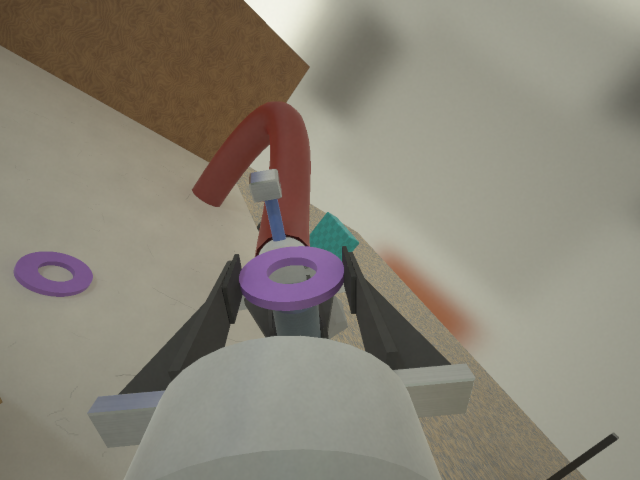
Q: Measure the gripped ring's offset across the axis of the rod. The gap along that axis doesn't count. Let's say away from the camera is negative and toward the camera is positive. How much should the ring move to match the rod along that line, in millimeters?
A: -2.2 mm
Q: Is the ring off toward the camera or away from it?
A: toward
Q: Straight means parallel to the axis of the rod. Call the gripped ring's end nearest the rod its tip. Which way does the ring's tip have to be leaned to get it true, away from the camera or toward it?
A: Away
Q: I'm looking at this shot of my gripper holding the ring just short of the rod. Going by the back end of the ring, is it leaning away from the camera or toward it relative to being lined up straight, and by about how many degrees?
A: Away from the camera, 3.7°
